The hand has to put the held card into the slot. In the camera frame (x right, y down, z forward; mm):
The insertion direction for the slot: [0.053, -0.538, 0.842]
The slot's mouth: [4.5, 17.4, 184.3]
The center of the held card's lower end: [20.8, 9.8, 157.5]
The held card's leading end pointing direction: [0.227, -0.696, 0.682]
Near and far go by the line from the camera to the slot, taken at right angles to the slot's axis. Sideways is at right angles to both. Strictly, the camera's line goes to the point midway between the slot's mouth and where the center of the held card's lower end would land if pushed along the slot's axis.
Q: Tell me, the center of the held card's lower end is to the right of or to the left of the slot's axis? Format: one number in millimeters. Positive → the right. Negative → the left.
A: 18.3
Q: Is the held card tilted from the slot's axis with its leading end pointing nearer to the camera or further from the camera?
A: Nearer
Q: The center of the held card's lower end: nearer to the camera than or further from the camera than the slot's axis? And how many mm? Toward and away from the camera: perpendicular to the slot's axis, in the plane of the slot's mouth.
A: Nearer, 19.9 mm
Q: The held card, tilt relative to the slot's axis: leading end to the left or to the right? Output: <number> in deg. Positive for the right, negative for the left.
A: 10.8
